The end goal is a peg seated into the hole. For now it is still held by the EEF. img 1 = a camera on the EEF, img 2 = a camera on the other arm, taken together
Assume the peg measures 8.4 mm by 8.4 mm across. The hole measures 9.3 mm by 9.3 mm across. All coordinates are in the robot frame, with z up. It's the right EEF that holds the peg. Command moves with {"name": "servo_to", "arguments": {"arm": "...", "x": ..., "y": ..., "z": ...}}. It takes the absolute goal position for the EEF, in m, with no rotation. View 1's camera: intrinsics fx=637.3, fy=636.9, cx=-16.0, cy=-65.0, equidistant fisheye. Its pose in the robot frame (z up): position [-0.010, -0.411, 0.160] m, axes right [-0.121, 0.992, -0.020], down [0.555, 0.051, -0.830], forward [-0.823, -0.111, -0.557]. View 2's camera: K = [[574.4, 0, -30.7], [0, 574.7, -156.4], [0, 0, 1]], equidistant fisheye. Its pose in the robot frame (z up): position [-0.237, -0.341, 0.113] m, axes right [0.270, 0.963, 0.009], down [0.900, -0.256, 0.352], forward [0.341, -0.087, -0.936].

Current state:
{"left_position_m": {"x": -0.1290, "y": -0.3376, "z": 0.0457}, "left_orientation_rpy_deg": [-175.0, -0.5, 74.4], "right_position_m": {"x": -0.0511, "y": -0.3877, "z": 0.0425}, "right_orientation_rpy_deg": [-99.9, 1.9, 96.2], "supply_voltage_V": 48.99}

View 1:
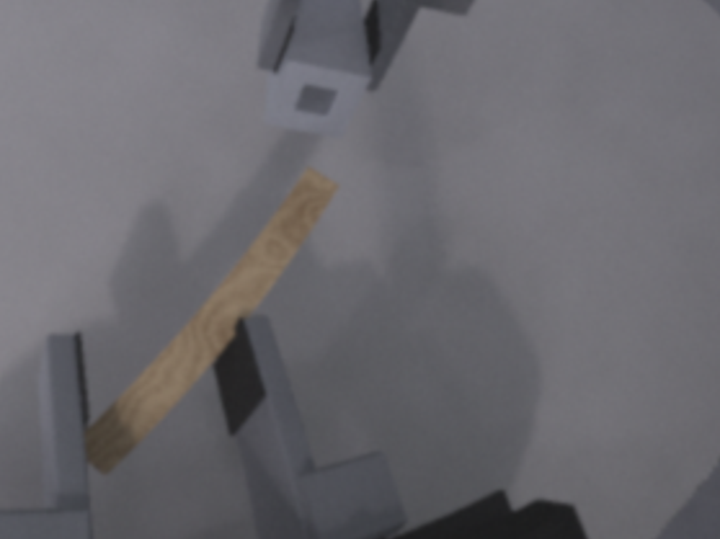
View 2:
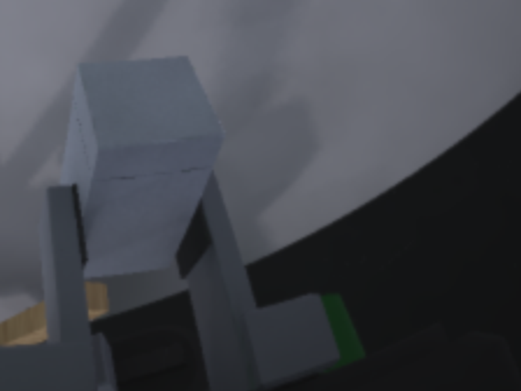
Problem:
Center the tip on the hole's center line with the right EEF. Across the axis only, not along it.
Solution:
{"name": "servo_to", "arguments": {"arm": "right", "x": -0.0511, "y": -0.3879, "z": 0.0407}}
